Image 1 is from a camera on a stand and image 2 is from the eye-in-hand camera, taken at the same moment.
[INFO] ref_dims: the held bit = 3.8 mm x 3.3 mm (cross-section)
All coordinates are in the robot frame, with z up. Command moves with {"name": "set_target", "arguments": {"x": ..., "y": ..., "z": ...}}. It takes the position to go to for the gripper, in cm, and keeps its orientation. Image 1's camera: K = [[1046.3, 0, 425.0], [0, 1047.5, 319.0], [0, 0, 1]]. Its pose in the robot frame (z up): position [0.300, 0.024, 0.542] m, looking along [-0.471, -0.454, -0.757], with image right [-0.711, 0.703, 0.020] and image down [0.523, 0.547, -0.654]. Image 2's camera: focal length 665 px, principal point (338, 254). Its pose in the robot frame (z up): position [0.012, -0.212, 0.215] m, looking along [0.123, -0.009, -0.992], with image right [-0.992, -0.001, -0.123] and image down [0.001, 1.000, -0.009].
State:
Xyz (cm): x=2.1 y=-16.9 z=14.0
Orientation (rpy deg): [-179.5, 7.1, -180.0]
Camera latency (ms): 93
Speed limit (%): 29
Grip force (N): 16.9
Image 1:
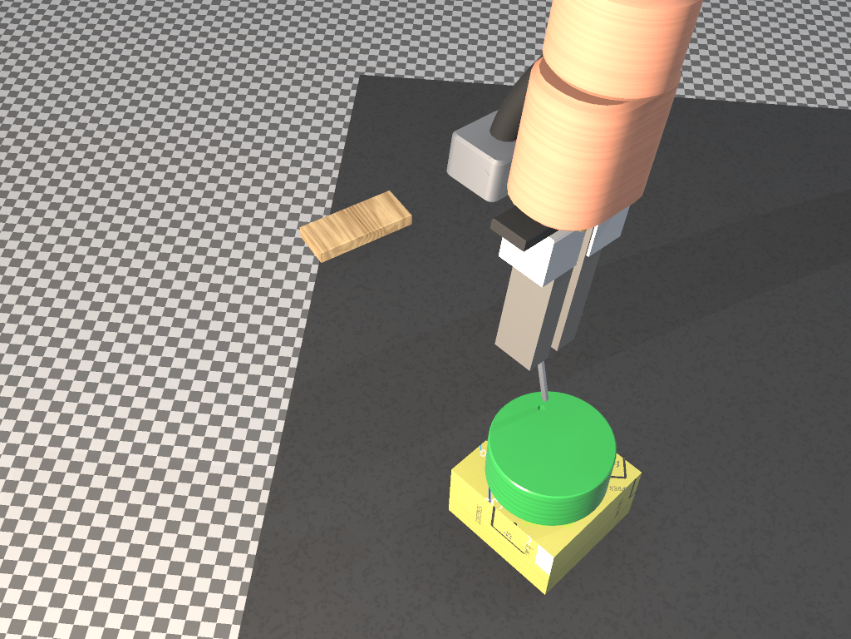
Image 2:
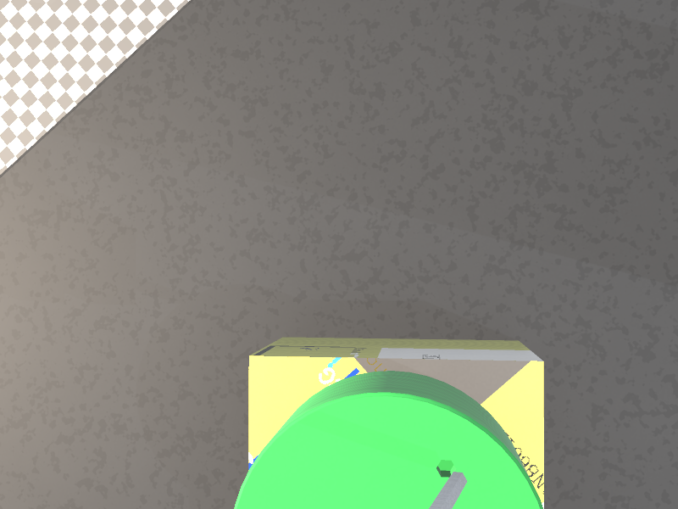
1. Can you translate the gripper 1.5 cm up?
{"name": "set_target", "arguments": {"x": 2.1, "y": -16.9, "z": 15.5}}
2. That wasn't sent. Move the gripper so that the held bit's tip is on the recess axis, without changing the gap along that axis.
{"name": "set_target", "arguments": {"x": 2.3, "y": -16.9, "z": 14.0}}
